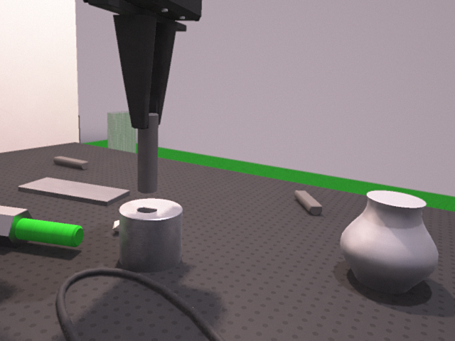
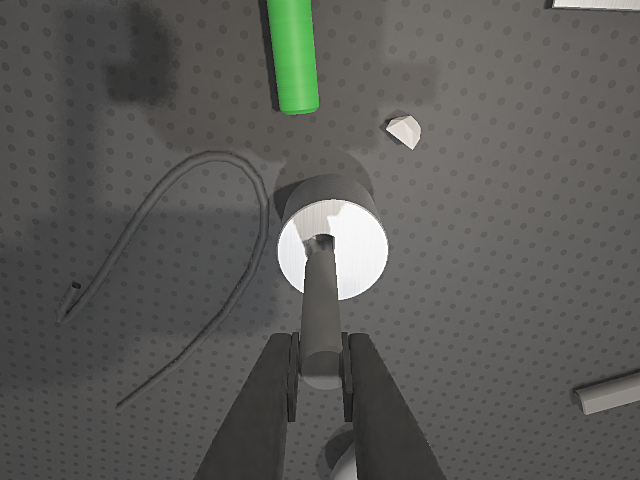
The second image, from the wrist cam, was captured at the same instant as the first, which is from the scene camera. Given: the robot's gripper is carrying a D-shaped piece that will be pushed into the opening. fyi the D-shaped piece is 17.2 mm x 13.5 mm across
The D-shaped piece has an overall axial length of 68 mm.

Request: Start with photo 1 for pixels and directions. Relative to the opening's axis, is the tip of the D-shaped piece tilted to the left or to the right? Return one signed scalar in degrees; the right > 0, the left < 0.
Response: 0.2
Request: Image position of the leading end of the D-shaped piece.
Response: (147, 191)
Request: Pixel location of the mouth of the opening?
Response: (147, 209)
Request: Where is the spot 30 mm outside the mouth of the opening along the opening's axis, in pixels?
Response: (147, 176)
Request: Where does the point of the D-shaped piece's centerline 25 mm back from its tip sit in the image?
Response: (147, 163)
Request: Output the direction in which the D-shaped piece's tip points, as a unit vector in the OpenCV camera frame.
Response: [-0.05, 0.97, 0.24]
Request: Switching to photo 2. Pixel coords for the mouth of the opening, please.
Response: (323, 250)
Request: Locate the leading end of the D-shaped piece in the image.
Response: (324, 266)
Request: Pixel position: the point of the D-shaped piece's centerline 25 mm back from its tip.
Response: (324, 295)
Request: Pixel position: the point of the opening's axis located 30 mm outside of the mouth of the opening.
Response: (324, 280)
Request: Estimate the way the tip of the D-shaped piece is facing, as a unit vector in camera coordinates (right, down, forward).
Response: [0.00, -0.41, 0.91]
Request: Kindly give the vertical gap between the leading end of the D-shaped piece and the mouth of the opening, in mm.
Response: 17
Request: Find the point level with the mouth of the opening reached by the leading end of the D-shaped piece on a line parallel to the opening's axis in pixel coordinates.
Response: (323, 250)
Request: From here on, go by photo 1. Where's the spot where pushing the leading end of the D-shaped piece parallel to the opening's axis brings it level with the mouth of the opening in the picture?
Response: (147, 209)
